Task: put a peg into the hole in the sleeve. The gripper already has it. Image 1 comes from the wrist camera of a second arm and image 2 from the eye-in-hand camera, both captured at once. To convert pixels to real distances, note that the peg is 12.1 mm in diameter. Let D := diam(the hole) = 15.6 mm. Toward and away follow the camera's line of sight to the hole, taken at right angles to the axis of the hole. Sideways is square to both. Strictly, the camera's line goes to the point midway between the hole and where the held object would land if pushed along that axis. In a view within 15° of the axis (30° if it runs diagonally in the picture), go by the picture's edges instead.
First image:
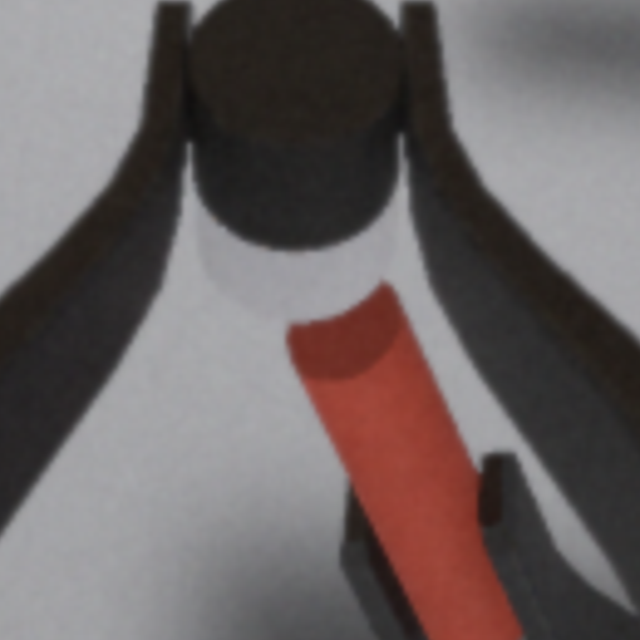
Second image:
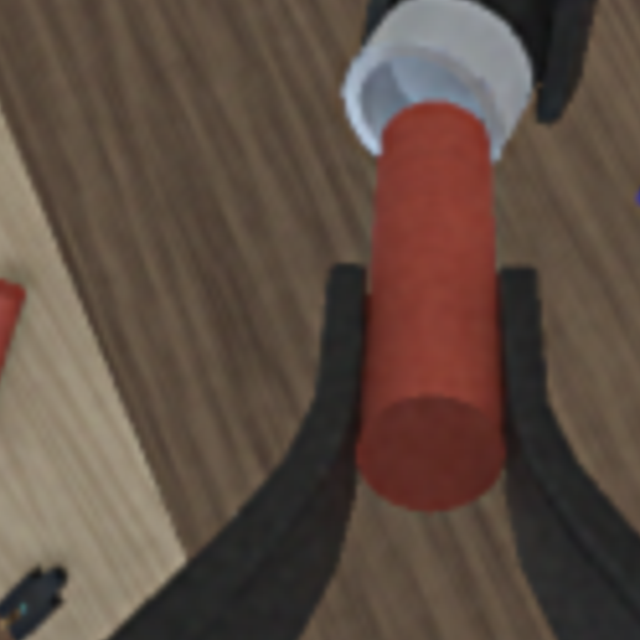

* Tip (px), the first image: (343, 325)
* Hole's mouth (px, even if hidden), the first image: (295, 229)
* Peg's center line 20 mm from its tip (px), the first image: (408, 461)
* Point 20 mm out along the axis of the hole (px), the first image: (295, 355)
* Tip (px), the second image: (434, 149)
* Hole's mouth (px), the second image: (421, 115)
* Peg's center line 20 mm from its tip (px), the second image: (433, 269)
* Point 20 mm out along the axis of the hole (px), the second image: (350, 227)
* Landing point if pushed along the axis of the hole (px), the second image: (464, 100)
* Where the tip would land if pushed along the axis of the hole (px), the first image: (345, 265)

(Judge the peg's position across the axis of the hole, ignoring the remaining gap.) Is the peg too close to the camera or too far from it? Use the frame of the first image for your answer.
Too close

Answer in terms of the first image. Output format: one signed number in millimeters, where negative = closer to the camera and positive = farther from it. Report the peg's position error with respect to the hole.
-3.8

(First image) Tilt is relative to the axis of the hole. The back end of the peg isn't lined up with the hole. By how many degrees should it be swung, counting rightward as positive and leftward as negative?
-20°

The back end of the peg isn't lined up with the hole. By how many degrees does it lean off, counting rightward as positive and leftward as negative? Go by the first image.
+20°

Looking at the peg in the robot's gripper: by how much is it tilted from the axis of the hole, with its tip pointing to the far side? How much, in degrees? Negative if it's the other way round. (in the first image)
7

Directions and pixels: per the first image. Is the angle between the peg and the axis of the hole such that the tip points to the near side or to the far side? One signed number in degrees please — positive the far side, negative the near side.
7

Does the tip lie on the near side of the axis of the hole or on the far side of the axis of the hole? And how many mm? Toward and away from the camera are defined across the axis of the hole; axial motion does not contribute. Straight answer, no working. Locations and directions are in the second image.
5.2 mm to the near side

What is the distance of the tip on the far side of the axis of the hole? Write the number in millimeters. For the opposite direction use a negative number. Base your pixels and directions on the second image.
-5.2
